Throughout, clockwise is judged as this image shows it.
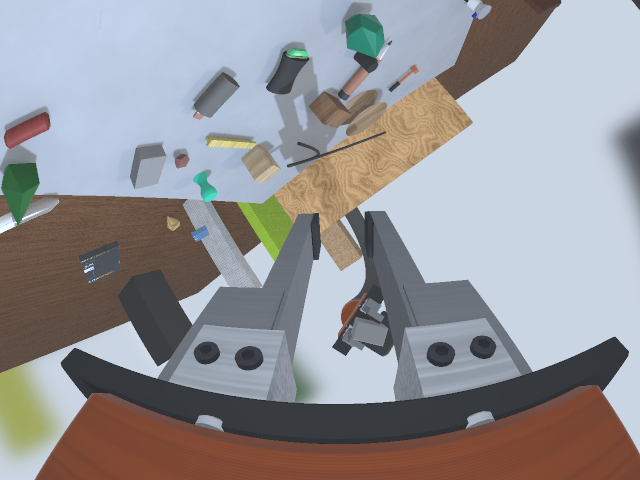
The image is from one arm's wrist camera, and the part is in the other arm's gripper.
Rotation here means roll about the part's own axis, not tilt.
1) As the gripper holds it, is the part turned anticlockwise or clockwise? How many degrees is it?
Anticlockwise, 18°
